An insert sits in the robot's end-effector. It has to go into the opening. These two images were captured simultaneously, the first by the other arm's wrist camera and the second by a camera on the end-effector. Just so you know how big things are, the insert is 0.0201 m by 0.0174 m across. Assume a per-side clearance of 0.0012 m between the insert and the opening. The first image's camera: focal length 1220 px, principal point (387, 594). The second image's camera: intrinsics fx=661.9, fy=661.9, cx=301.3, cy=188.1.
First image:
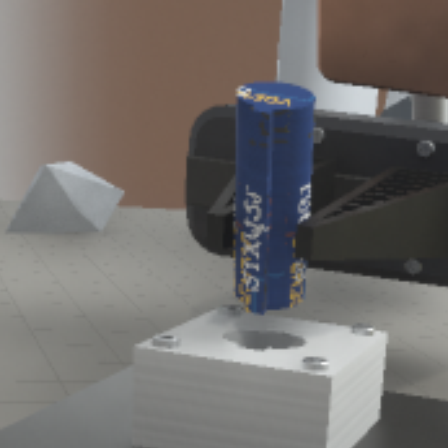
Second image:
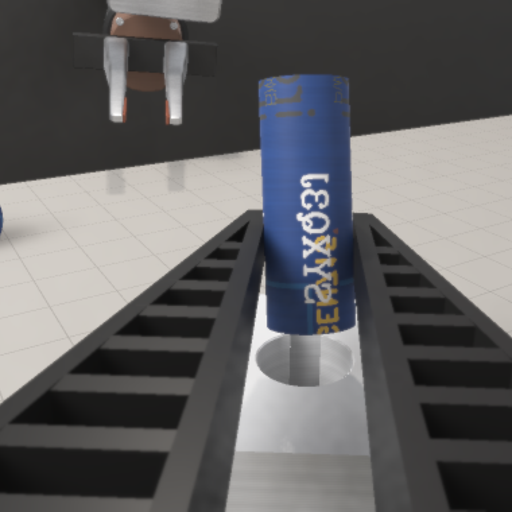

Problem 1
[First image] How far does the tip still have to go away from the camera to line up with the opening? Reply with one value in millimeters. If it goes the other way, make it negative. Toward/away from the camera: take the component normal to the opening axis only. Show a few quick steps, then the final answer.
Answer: The first image: tip at (269, 292), opening at (265, 338)
The second image: tip at (311, 324), opening at (305, 357)
Let g be the gap along the axis, d the offset away from the first image's camera, and s the offset to the right in the first image
s ≈ 0.4 mm
In the first image it looks 11.0 mm out along the axis: 0.98 g + 0.21 d = 11.0
In the second image it looks 6.3 mm out along the axis: 0.85 g - 0.51 d - 0.16 s = 6.3
Solving: g = 10.2 mm, d = 4.6 mm
=> -4.6
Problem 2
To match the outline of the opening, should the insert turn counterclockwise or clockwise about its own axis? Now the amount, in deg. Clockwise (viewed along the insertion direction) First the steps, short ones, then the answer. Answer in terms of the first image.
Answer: Across its tip, its midline runs from (236, 285) to (302, 299)
Matched to the opening, that would run from (236, 285) to (302, 299)
So it's rolled about 0°
=> 0°
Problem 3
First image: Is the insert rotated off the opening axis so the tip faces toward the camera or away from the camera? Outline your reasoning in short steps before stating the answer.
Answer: If it were straight, the insert would be seen about 80° from end-on
It's seen about 63° from end-on
Its rear end leans 80 - 63 = 17° toward the camera, so its tip points away from the camera
=> Away
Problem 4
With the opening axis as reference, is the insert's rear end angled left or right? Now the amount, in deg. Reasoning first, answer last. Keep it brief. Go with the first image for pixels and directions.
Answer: Tip at (269, 292)
30 mm back along its center line: (273, 171)
If it were straight, that would be at (277, 163)
The difference has a component of 3.1 px left
At about 4.34 px/mm, that's 3.1 / 4.34 = 0.7 mm
Its rear end leans asin(0.7 / 30) = 1° that way, so its tip points right
=> Left, 1°
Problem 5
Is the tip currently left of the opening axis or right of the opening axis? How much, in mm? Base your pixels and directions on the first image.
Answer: Right, 0.4 mm
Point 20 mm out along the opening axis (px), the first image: (270, 254)
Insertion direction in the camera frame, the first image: [-0.10, 0.91, 0.39]
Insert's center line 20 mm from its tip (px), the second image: (307, 221)
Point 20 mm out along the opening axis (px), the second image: (307, 268)
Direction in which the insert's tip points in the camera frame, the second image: [0.03, 1.00, 0.02]
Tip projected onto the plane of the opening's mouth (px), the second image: (309, 370)
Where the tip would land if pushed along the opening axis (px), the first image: (266, 334)
